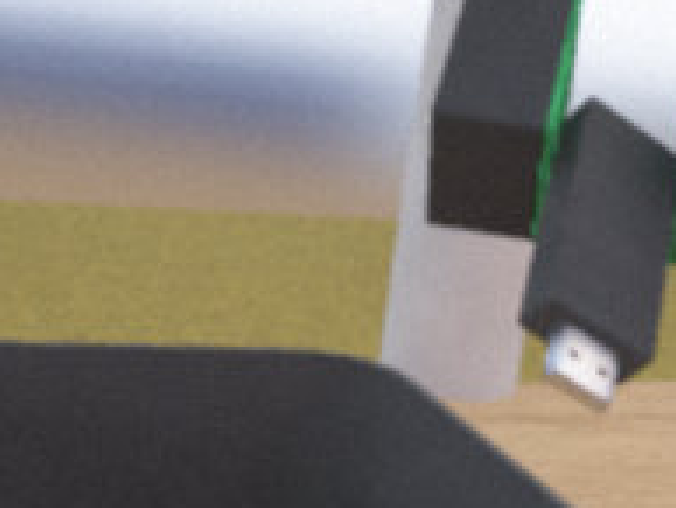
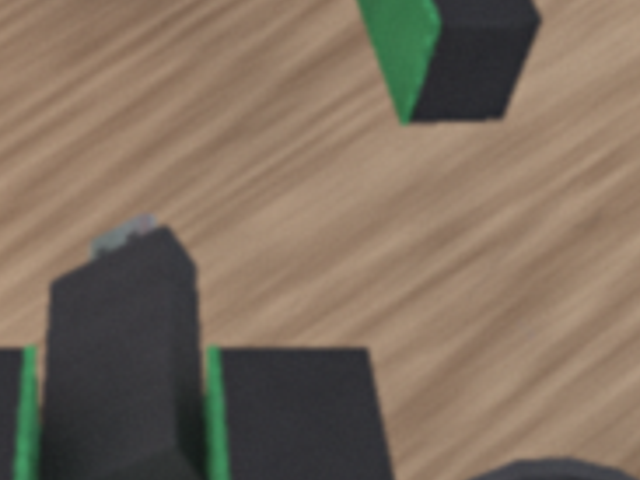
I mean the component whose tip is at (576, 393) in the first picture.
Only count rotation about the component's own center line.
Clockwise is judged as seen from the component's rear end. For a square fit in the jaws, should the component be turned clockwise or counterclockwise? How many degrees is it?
31° clockwise
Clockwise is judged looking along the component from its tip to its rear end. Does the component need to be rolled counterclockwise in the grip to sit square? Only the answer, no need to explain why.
yes
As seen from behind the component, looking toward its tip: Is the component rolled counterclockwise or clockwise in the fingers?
counterclockwise
